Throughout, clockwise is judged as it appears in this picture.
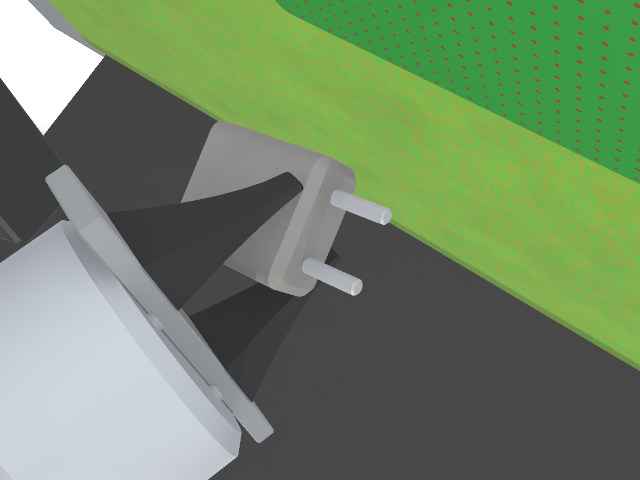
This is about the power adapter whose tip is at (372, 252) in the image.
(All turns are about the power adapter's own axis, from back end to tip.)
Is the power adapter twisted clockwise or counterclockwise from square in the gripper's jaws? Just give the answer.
counterclockwise
